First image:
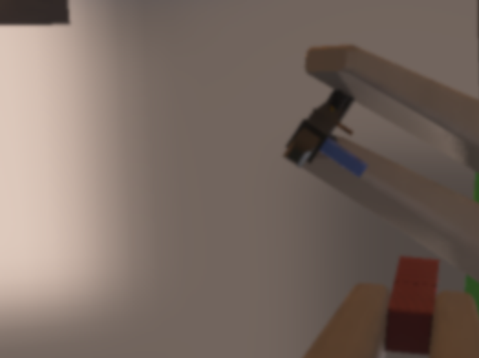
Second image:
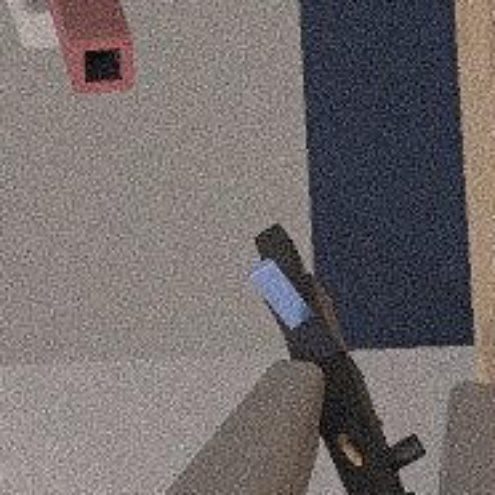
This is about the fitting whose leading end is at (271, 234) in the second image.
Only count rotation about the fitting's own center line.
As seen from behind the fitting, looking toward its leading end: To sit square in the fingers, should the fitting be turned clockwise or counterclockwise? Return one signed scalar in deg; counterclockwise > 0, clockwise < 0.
-30

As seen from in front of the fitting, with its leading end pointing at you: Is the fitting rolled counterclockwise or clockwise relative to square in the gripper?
Clockwise

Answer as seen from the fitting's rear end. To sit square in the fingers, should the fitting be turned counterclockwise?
No
